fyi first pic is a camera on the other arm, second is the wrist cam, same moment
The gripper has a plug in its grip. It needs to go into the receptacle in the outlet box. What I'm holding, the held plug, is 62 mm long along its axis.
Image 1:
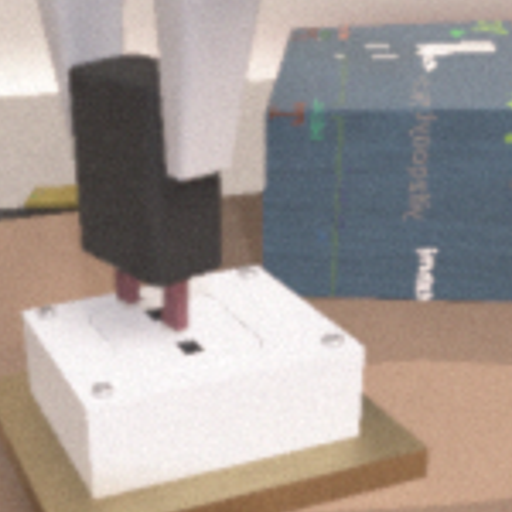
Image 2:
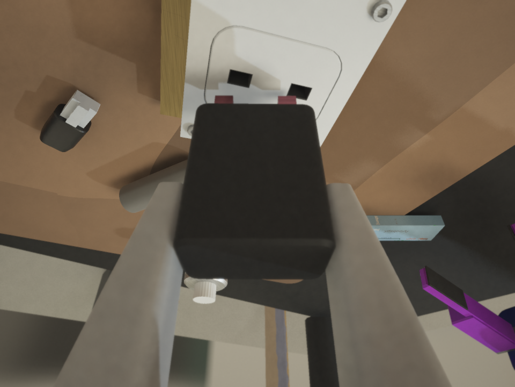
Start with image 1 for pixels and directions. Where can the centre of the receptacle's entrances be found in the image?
x=173, y=330
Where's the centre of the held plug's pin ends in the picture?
x=151, y=313
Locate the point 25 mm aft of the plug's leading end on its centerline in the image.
x=147, y=222
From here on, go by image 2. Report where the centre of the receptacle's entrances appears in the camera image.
x=270, y=85
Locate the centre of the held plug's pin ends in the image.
x=255, y=99
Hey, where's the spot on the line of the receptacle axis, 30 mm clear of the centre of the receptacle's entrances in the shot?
x=272, y=146
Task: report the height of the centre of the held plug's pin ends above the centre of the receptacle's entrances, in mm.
3.8 mm
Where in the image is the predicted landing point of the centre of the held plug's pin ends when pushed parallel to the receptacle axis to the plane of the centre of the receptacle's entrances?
x=255, y=92
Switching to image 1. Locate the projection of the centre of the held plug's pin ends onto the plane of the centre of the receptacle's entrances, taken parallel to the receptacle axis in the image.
x=152, y=326
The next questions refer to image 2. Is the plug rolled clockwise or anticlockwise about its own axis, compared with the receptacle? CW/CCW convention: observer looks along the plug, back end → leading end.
anticlockwise
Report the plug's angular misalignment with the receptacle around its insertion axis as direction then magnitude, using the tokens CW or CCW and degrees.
CCW 14
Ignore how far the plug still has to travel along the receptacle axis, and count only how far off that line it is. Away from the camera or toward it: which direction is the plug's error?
Away from the camera.
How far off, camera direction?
2.9 mm too far from the camera.
